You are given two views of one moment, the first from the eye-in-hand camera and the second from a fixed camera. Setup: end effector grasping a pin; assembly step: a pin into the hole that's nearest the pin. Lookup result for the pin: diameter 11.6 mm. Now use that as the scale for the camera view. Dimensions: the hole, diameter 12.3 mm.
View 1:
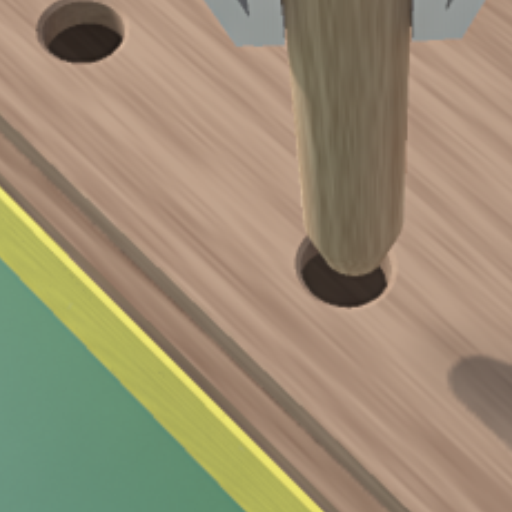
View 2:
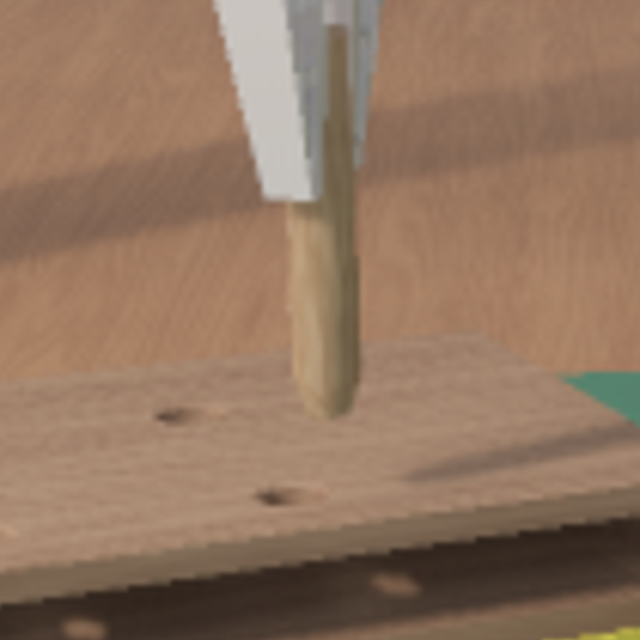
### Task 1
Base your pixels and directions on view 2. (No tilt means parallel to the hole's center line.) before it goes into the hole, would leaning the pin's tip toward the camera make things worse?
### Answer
no

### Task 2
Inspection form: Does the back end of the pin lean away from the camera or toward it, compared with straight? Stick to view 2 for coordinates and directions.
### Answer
The back end leans 5° toward the camera.

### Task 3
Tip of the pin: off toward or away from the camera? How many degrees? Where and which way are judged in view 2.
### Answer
Away, 5°

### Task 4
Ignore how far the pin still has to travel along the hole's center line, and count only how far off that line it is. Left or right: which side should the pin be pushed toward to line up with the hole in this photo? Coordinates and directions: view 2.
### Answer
left

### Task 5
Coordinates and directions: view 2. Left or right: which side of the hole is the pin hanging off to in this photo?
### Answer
right

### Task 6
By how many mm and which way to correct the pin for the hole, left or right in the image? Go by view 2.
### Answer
6.0 mm left

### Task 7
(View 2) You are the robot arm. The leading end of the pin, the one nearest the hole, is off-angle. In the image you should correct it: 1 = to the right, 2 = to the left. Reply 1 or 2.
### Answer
2

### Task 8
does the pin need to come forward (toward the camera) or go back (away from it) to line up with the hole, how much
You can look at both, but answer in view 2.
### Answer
back, 3.0 mm
